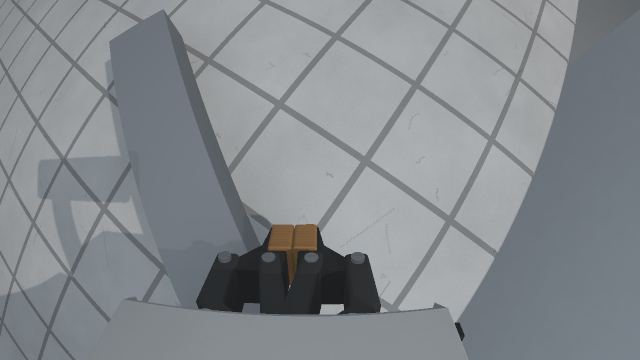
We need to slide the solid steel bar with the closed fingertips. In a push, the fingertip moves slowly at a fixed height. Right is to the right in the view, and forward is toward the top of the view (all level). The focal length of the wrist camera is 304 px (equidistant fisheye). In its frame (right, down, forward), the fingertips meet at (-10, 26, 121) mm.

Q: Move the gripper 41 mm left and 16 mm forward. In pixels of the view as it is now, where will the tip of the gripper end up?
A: (200, 203)

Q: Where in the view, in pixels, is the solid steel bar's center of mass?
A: (179, 163)

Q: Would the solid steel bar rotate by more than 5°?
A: Yes

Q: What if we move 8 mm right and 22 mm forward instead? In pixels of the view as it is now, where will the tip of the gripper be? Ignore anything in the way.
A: (315, 190)

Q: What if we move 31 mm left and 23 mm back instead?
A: (223, 295)

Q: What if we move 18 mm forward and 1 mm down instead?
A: (296, 200)

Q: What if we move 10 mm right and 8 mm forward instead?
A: (320, 223)
